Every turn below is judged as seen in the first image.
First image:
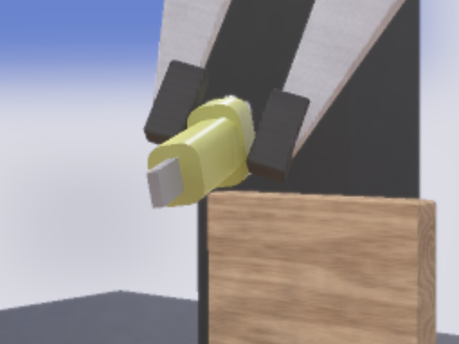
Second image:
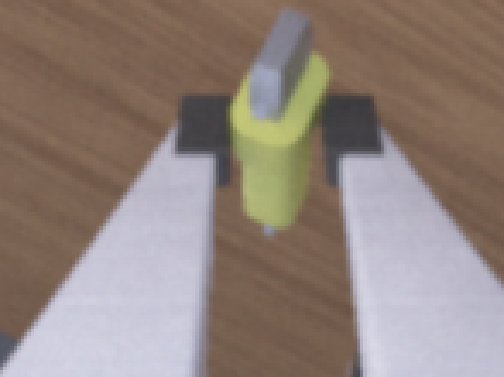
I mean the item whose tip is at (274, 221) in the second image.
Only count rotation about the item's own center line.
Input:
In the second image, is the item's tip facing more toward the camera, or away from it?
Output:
away
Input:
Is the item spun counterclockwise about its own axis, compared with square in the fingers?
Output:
yes
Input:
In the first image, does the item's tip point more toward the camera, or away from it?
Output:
toward
